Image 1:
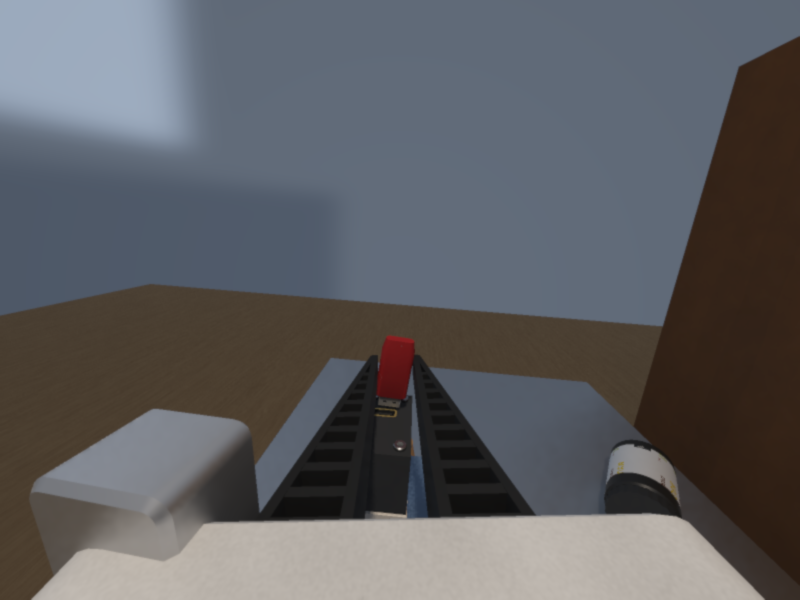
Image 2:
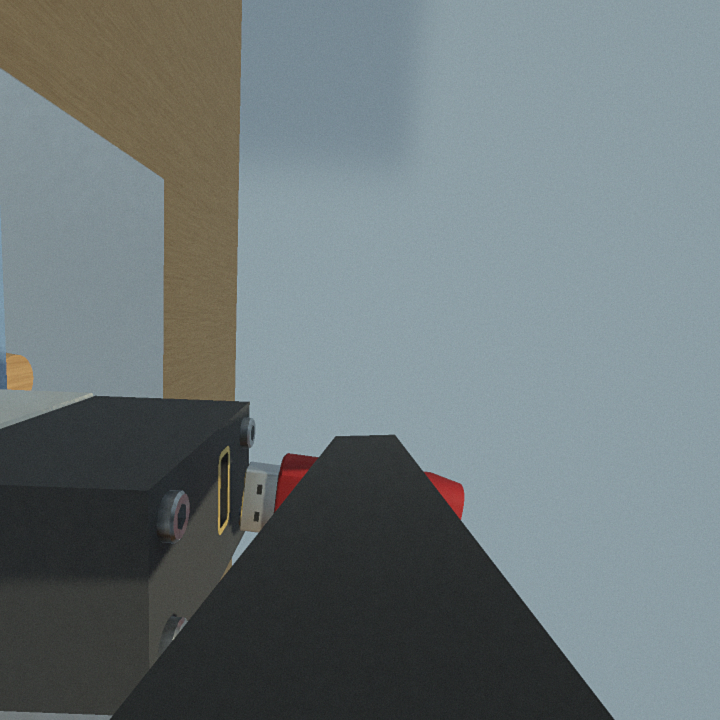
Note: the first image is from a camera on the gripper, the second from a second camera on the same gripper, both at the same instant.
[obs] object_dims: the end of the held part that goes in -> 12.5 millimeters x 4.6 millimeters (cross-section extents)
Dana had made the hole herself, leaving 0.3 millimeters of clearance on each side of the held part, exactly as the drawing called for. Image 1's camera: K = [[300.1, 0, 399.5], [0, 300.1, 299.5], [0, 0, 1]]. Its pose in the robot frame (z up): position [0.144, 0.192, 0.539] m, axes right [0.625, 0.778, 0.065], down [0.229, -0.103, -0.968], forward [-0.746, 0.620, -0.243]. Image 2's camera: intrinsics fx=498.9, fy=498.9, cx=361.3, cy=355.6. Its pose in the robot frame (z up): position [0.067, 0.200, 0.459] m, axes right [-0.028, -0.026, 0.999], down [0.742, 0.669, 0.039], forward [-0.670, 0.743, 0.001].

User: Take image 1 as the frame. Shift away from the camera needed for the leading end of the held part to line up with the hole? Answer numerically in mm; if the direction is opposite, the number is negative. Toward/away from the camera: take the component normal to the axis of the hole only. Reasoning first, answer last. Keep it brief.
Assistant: Image 1: leading end at (388, 404), hole at (383, 412)
Image 2: leading end at (244, 495), hole at (223, 489)
Let g be the gap along the axis, d the offset away from image 1's camera, and s the offset to the right in image 1
s ≈ 2.8 mm
In image 1 it looks 4.5 mm out along the axis: 0.82 g + 0.57 d - 0.01 s = 4.5
In image 2 it looks 4.0 mm out along the axis: 0.97 g + 0.22 d + 0.11 s = 4.0
Solving: g = 3.0 mm, d = 3.7 mm
Answer: -3.7
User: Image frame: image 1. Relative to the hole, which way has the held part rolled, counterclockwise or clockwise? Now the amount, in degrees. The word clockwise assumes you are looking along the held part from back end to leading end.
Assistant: Counterclockwise, 4°
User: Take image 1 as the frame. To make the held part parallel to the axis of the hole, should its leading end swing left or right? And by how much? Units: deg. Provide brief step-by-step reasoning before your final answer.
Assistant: Leading end at (388, 404)
30 mm back along its center line: (397, 357)
If it were straight, that would be at (391, 356)
The difference has a component of 5.4 px right
At about 1.8 px/mm, that's 5.4 / 1.8 = 3.0 mm
Its back end leans asin(3.0 / 30) = 6° that way, so its leading end points left
Answer: Right, 6°
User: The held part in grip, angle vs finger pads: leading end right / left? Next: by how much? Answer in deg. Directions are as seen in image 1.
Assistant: Left, 10°
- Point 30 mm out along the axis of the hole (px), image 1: (386, 364)
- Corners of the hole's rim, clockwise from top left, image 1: (372, 408), (395, 410), (394, 416), (371, 414)
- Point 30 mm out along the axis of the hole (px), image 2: (388, 496)
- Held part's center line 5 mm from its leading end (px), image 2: (270, 498)
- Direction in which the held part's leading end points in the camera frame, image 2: [-0.99, -0.14, -0.02]
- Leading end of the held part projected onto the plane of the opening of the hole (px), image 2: (229, 494)
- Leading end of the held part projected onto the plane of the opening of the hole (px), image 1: (388, 408)
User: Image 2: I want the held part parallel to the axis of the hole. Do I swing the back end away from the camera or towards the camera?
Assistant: Towards
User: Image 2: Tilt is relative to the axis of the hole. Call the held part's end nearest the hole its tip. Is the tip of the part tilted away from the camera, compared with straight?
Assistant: No
